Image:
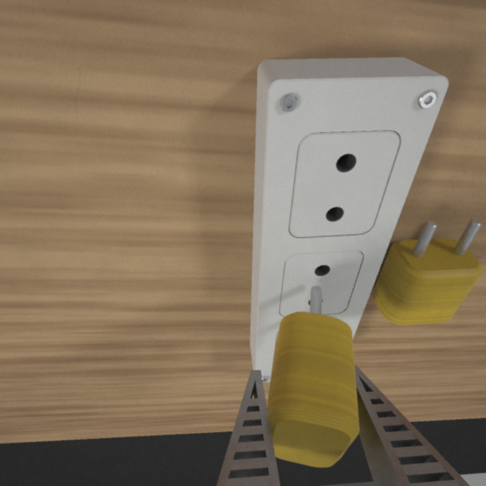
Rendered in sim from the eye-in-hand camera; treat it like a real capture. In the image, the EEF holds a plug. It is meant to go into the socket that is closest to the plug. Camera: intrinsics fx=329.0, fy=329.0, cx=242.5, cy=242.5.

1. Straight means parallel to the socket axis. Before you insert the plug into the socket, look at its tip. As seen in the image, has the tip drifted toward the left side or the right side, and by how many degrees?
The right side, 15 degrees
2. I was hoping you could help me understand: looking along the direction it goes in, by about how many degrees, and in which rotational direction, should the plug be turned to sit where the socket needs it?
3° counterclockwise
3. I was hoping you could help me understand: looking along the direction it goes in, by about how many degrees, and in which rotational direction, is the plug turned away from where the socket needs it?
3° clockwise
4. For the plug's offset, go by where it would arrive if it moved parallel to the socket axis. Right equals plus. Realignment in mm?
5 mm
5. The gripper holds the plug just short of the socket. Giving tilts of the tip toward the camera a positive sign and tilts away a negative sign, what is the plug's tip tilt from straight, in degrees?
-6°
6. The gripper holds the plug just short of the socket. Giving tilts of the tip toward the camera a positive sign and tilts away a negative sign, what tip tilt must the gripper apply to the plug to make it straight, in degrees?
+6°
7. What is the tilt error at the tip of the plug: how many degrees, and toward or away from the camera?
6° away from the camera
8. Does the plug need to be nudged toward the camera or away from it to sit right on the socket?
Toward it
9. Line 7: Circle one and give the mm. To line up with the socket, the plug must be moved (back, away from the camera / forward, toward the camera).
Forward, toward the camera, 5 mm
